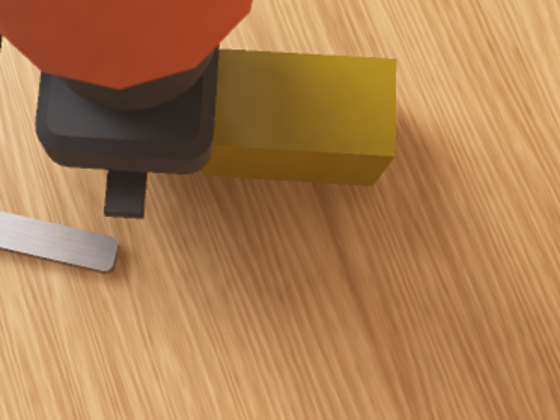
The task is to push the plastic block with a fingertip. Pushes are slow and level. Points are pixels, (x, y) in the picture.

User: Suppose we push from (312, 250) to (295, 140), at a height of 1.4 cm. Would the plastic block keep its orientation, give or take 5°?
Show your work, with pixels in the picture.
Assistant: In the picture, it goes mostly up.
The center of mass is at (295, 120). Projected to the push's height, it's at (293, 126).
The push's line passes through the center of mass.
Pushing up, through the center of mass, slides it with almost no turn.
Answer: Yes
